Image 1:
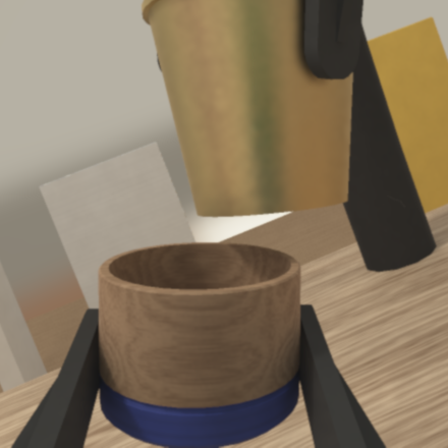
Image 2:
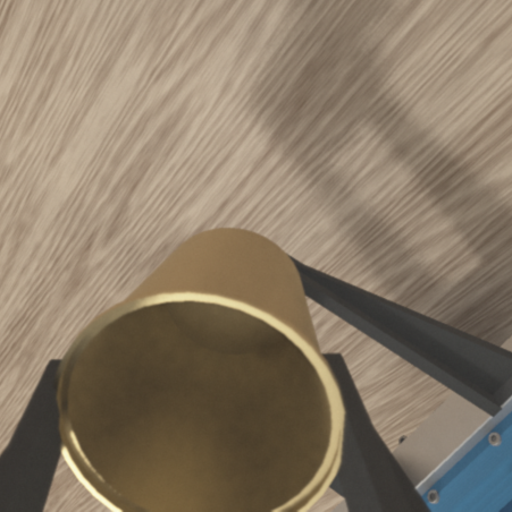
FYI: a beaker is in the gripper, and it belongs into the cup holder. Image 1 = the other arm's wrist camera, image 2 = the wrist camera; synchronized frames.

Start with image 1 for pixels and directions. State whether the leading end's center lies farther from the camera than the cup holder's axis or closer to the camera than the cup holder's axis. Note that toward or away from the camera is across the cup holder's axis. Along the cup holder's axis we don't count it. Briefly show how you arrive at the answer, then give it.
Image 1: leading end at (272, 206), cup holder at (201, 262)
Image 2: leading end at (231, 293), cup holder at (233, 349)
Let g be the gap along the axis, d the offset away from image 1's camera, and s the offset to the right in image 1
s ≈ 17.4 mm
In image 1 it looks 14.2 mm out along the axis: 0.97 g + 0.24 d - 0.02 s = 14.2
In image 2 it looks -0.5 mm across the axis (right is positive): -0.74 d + 0.67 s = -0.5
Solving: g = 10.9 mm, d = 16.4 mm
=> Farther
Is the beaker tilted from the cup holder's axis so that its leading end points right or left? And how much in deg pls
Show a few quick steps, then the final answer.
Leading end at (272, 206)
50 mm back along its center line: (252, 17)
If it were straight, that would be at (273, 13)
The difference has a component of 20.2 px left
At about 3.85 px/mm, that's 20.2 / 3.85 = 5.2 mm
Its back end leans asin(5.2 / 50) = 6° that way, so its leading end points right
=> Right, 6 degrees
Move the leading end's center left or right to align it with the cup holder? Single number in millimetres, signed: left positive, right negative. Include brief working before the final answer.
Leading end at (272, 206), cup holder at (201, 262)
Gap along the axis ≈ 10.8 mm
Pushed straight in, it lands at (271, 247)
Its miss has a component of 70.2 px right
Scale that way ≈ 4.04 px/mm
Offset = 70.2 / 4.04 = 17.4 mm
=> 17.4
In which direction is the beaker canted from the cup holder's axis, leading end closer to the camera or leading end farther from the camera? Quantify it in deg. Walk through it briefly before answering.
Leading end at (272, 206)
50 mm back along its center line: (252, 17)
If it were straight, that would be at (273, 13)
The difference has a component of 2.8 px farther from the camera
At about 0.77 px/mm, that's 2.8 / 0.77 = 3.6 mm
Its back end leans asin(3.6 / 50) = 4° that way, so its leading end points closer to the camera
=> Closer, 4 degrees
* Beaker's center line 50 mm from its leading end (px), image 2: (199, 412)
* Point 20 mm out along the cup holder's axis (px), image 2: (233, 388)
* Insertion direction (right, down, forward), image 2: [-0.03, -0.28, 0.96]
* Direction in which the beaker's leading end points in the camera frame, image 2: [0.09, -0.31, 0.95]
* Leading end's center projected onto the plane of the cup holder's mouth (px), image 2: (231, 277)
